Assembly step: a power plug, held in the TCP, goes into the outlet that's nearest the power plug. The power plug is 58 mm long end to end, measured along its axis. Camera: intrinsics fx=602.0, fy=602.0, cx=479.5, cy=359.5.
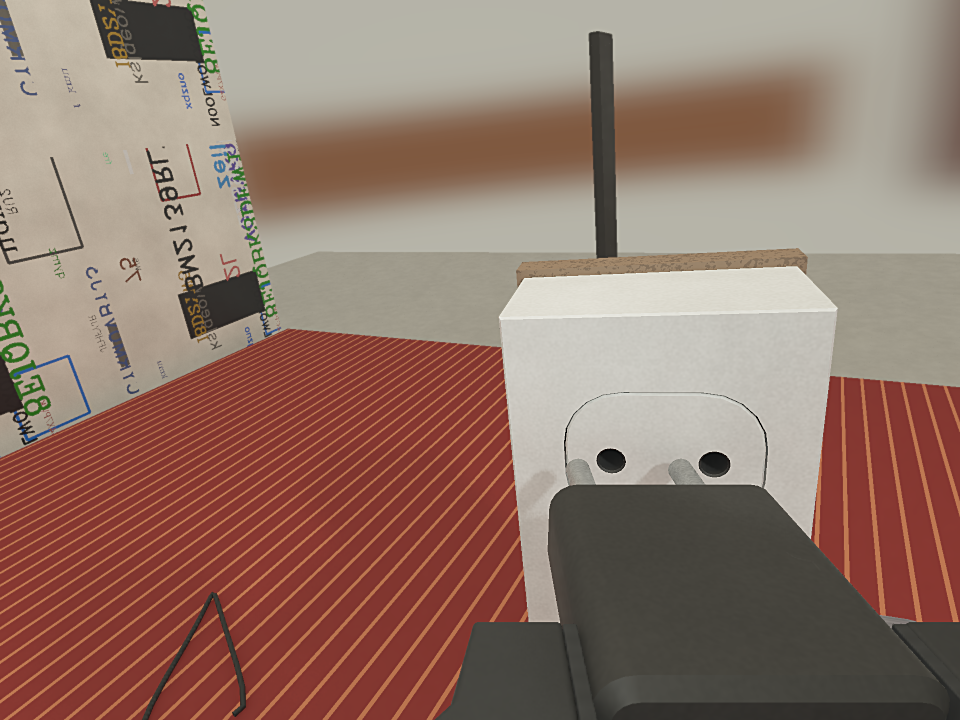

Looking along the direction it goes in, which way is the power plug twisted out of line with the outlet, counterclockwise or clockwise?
It's twisted 6° clockwise out of line.
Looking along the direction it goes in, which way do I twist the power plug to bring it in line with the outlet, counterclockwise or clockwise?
Twist it 6° counterclockwise.
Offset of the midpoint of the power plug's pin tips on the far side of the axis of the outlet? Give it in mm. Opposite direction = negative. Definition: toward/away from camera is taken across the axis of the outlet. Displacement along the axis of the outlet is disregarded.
-1.6
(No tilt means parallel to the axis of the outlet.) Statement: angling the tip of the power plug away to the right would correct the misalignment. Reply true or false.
true
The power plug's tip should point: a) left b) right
b
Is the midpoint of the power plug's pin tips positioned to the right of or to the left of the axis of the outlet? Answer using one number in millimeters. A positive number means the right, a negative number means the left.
-6.1
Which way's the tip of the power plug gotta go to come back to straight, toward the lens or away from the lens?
Toward
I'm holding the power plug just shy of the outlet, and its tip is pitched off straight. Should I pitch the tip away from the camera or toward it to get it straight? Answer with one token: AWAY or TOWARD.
TOWARD
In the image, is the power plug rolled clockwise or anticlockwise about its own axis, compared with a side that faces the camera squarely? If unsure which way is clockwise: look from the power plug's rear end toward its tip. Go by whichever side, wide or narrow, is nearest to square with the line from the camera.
Clockwise
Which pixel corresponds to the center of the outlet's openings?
(661, 462)
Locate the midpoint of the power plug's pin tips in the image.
(628, 468)
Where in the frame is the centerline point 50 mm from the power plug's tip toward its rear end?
(737, 686)
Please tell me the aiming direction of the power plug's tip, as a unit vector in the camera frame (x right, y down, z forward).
[0.00, -0.30, 0.95]
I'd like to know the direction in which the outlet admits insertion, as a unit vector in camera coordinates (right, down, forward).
[0.24, -0.38, 0.89]
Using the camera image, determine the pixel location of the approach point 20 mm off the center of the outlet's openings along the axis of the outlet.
(665, 528)
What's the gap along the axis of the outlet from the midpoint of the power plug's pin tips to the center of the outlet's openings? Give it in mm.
4.8 mm
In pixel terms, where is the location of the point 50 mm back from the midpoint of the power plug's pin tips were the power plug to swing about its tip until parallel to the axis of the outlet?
(620, 708)
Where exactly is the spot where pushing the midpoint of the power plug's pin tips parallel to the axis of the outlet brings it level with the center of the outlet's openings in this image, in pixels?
(628, 454)
